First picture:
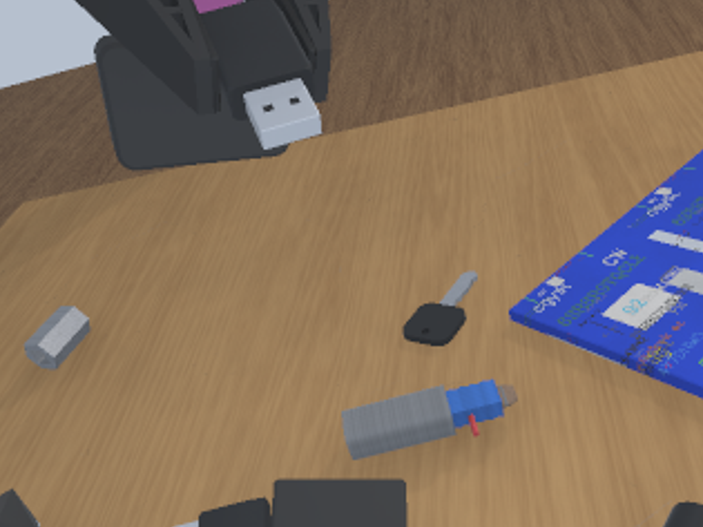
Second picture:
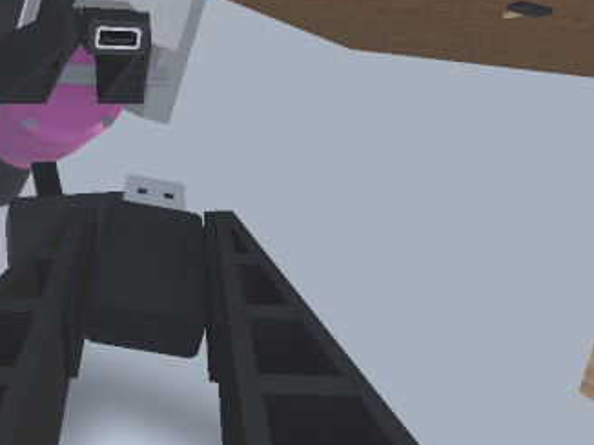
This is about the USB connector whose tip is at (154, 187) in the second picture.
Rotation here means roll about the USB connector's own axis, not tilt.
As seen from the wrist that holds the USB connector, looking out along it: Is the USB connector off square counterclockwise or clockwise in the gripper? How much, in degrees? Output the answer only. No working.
Clockwise, 11°
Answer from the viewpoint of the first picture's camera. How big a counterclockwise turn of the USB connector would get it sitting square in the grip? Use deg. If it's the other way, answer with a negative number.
-11
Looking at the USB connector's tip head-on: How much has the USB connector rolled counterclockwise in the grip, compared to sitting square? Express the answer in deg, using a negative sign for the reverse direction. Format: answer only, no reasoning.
11
